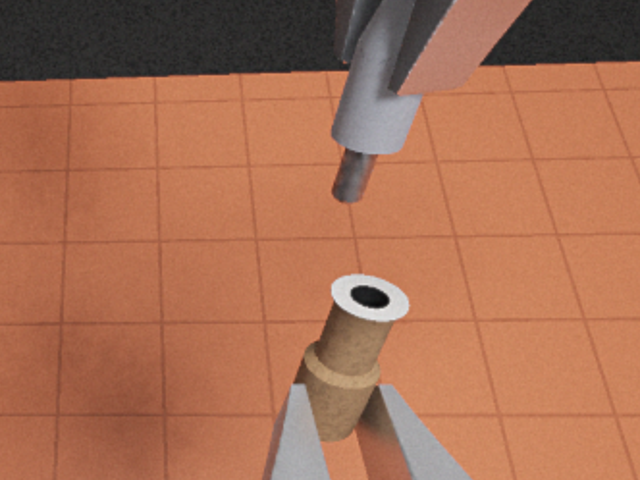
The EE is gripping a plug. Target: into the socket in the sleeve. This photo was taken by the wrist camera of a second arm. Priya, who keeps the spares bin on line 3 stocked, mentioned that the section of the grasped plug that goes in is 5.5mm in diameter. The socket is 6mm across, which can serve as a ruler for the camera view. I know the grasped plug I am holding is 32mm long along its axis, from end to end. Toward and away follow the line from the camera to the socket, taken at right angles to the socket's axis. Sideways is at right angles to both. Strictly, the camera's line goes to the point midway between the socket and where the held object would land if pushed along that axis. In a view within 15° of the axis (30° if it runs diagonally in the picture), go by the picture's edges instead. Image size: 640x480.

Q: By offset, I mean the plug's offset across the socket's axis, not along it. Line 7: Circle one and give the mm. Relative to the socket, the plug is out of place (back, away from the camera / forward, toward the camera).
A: Back, away from the camera, 26 mm

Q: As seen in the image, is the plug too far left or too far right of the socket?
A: Too far left

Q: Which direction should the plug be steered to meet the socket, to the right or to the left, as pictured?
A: It should be steered to the right.

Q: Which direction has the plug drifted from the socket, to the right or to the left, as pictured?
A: It has drifted to the left.
